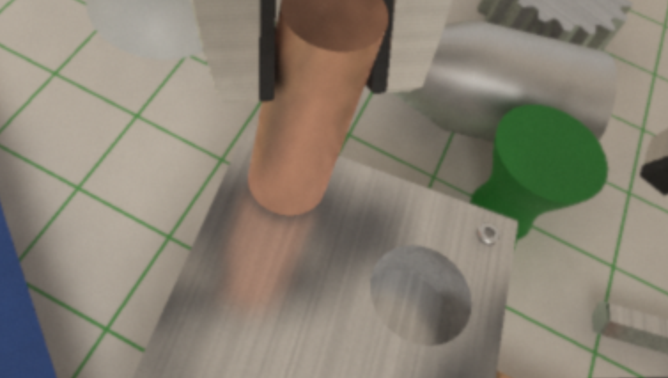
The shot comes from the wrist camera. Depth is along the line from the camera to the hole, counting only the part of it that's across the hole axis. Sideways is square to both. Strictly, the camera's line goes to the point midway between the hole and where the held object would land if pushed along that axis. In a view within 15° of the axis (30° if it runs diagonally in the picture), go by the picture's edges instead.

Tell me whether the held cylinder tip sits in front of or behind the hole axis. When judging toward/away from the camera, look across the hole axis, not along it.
behind
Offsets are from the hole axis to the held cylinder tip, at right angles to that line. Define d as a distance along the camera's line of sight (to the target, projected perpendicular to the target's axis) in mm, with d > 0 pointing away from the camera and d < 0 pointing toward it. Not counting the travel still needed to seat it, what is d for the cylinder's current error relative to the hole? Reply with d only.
7
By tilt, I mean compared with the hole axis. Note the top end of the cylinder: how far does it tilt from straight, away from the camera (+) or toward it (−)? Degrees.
-2°
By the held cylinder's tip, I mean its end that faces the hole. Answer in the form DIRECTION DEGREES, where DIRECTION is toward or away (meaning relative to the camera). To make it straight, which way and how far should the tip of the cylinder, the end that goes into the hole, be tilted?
toward 2
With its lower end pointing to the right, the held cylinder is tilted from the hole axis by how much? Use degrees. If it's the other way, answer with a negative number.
+1
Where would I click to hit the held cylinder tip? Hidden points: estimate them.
[287, 180]
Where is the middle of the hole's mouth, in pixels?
[421, 293]
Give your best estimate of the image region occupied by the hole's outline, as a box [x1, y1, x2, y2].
[370, 245, 471, 345]
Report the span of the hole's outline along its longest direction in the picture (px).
110
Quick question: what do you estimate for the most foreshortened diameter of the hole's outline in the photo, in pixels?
91
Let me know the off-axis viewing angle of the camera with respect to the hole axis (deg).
29
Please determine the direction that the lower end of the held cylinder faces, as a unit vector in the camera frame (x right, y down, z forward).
[-0.14, 0.56, 0.82]
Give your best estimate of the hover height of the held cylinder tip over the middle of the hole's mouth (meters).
0.001
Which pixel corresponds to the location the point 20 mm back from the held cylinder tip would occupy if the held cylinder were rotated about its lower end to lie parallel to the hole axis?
[306, 118]
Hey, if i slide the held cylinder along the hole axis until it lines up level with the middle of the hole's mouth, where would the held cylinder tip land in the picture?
[285, 183]
